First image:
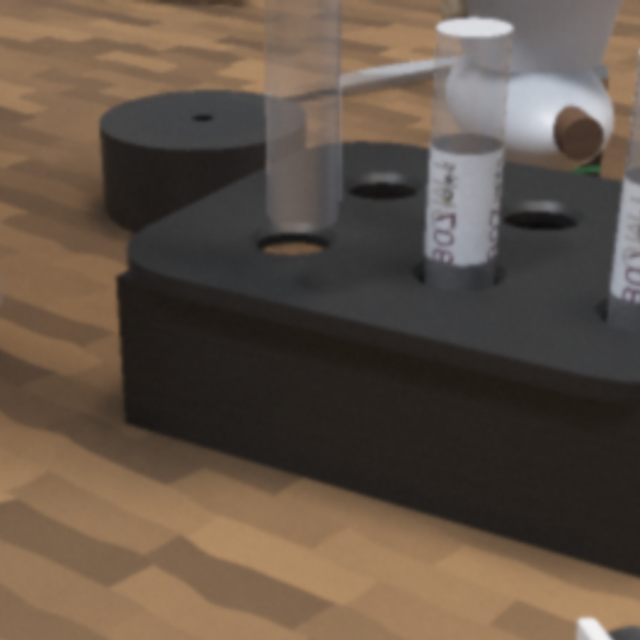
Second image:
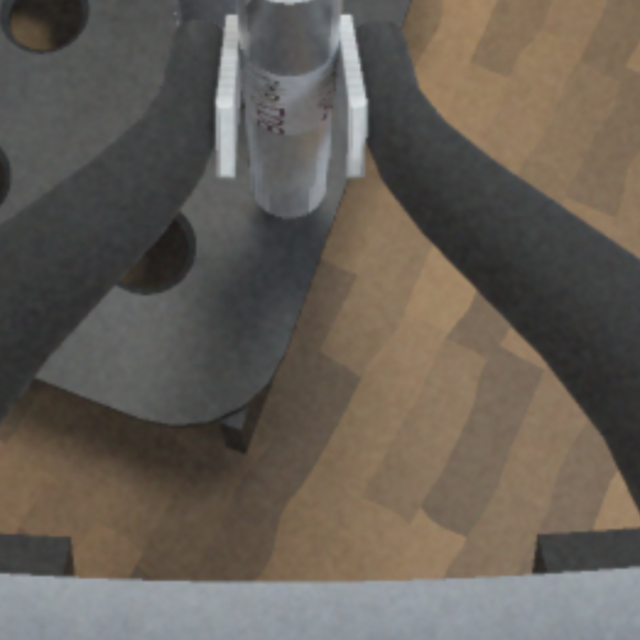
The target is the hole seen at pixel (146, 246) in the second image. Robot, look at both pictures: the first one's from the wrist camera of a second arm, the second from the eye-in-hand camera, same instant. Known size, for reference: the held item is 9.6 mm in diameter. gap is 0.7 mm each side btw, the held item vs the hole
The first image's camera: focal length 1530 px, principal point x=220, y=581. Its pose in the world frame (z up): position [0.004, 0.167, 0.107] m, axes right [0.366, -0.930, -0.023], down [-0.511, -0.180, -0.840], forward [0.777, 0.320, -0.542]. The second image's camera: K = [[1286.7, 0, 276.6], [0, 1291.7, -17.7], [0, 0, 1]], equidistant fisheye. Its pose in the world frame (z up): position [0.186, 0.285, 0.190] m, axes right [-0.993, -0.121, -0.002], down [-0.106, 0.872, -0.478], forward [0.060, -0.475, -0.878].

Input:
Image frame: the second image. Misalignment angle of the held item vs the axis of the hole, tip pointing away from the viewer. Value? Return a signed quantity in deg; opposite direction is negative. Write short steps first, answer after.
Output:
If it were straight, the held item would be seen about 20° from end-on
It's seen about 19° from end-on
Its top leans 20 - 19 = 1° toward the viewer, so its tip points away from the viewer
Answer: 1
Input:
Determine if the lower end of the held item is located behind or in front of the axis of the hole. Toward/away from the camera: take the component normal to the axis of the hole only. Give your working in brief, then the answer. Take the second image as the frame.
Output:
The second image: tip at x=288, y=184, hole at x=146, y=246
The first image: tip at x=303, y=220, hole at x=293, y=237
Let g be the gap along the axis, d the offset away from the second image's camera, and s the offset to the right in the second image
s ≈ 19.3 mm
In the second image it looks 1.9 mm out along the axis: 0.31 g + 0.94 d - 0.18 s = 1.9
In the first image it looks 2.3 mm out along the axis: 0.94 g - 0.02 d - 0.34 s = 2.3
Solving: g = 9.5 mm, d = 2.6 mm
Answer: behind
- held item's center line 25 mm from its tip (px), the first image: x=302, y=26
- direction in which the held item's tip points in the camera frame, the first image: [0.04, 0.84, 0.53]
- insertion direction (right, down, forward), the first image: [0.02, 0.84, 0.54]
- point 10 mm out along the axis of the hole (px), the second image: x=139, y=223
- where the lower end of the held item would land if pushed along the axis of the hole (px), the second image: x=288, y=208
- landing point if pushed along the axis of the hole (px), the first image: x=303, y=287
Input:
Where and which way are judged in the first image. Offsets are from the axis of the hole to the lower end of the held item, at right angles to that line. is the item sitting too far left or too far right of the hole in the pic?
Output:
too far right
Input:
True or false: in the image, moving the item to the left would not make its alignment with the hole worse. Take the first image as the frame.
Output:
True
